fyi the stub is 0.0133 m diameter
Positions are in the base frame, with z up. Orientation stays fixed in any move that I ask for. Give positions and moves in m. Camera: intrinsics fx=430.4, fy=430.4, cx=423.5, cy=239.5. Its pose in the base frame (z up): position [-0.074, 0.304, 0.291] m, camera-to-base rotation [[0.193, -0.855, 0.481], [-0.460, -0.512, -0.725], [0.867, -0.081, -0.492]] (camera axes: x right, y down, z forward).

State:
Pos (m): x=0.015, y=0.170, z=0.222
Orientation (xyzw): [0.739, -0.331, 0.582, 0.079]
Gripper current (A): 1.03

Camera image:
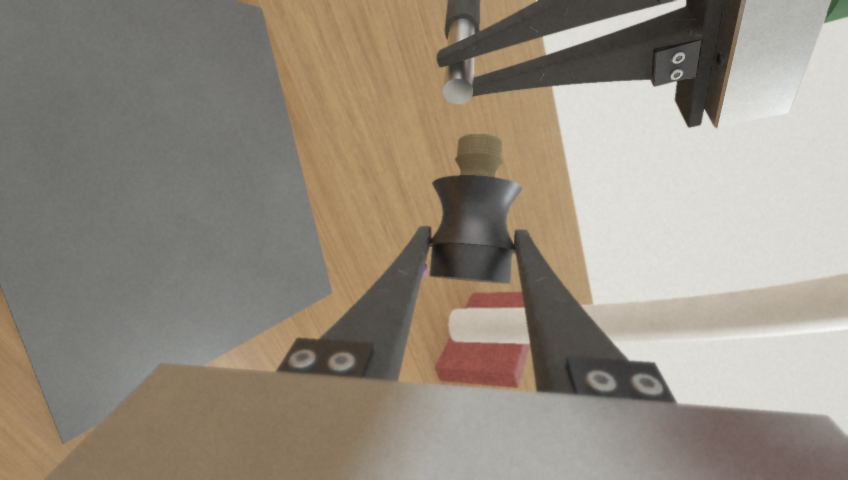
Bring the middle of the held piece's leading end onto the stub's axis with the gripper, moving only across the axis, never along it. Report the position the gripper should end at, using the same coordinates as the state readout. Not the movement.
x=0.014, y=0.177, z=0.214
